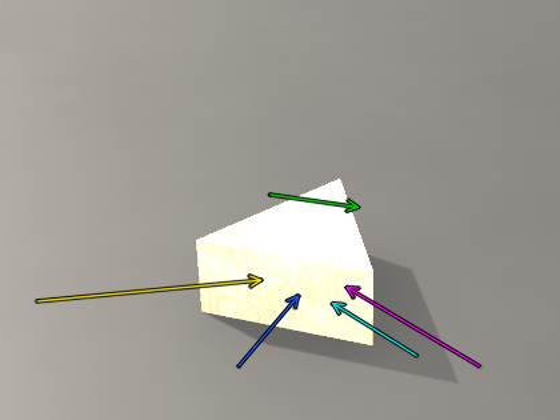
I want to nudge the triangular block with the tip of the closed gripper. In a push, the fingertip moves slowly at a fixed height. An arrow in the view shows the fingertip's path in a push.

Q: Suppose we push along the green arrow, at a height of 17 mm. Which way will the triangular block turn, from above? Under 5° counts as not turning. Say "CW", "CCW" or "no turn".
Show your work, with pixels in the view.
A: The push goes from [270, 194] to [358, 207].
In the view, it goes mostly right.
The center of mass is at [304, 264]. Projected to the push's height, it's at [303, 248].
The push's line passes above the center of mass.
Pushing right, above the center of mass, turns it clockwise.
Answer: CW
